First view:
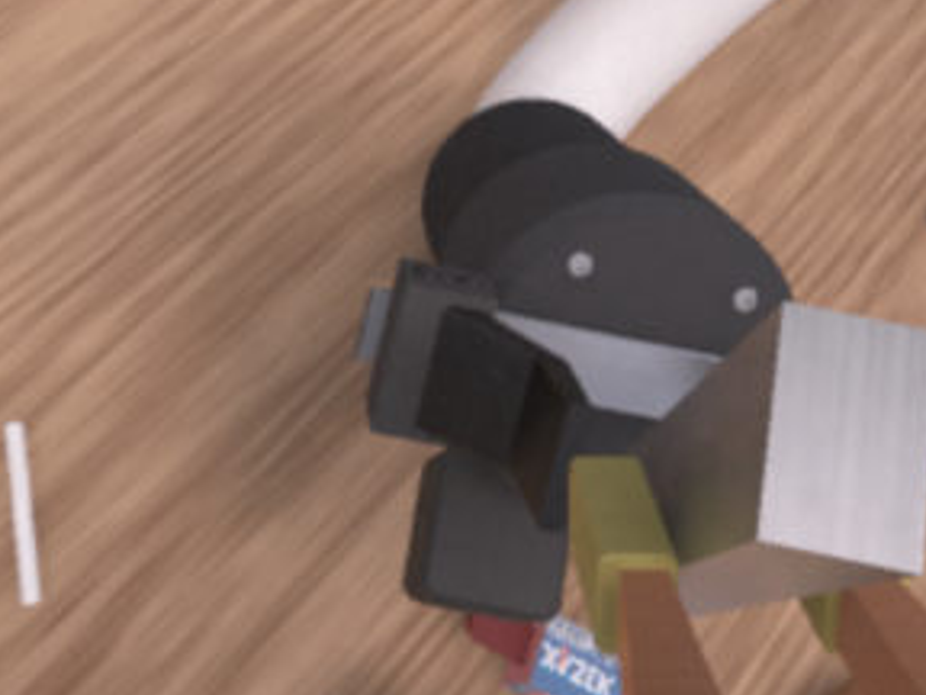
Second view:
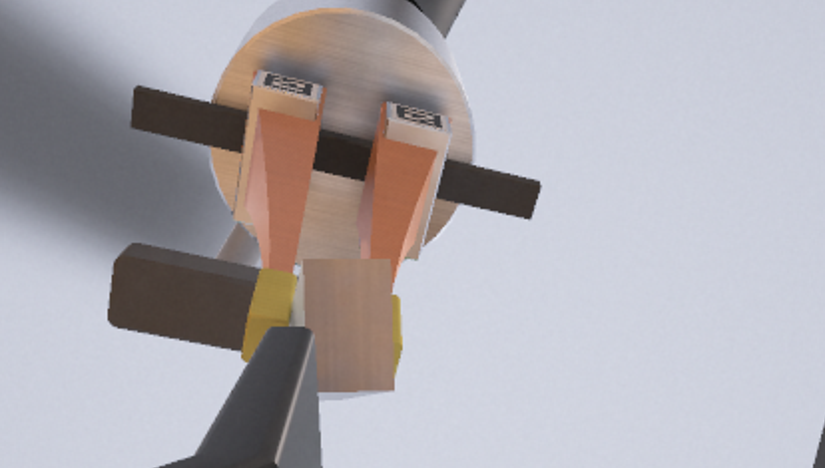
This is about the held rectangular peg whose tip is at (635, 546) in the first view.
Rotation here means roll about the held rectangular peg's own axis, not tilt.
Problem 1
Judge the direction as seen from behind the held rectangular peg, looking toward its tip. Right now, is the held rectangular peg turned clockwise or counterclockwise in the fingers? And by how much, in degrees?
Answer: clockwise, 12°
